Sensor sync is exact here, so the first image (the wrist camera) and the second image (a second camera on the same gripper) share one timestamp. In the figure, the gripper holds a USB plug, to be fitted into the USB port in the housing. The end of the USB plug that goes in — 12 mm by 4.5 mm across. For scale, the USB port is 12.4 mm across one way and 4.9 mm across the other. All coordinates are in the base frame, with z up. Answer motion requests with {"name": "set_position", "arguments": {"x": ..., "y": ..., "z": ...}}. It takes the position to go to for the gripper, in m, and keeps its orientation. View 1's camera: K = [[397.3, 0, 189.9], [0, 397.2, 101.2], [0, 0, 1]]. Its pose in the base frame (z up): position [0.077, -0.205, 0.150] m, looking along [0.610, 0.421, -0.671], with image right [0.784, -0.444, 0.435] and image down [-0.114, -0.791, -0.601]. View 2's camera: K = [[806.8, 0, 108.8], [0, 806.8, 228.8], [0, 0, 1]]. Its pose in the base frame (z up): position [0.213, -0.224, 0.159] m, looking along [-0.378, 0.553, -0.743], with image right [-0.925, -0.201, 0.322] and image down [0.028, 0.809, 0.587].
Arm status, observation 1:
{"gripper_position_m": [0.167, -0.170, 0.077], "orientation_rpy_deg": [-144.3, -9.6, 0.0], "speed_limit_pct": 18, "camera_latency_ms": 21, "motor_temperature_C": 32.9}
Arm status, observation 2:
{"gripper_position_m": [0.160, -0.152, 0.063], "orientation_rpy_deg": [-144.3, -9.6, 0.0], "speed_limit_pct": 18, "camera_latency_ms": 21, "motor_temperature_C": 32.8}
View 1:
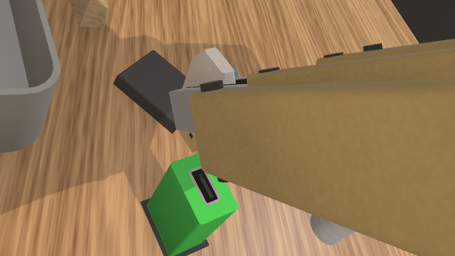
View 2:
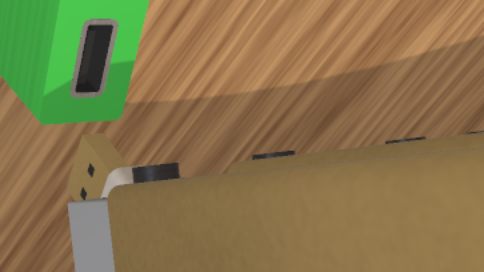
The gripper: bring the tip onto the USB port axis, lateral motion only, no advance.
{"name": "set_position", "arguments": {"x": 0.159, "y": -0.169, "z": 0.063}}
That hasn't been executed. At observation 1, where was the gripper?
[0.167, -0.170, 0.077]
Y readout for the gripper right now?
-0.152 m
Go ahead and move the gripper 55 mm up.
{"name": "set_position", "arguments": {"x": 0.160, "y": -0.152, "z": 0.118}}
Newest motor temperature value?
32.8 C
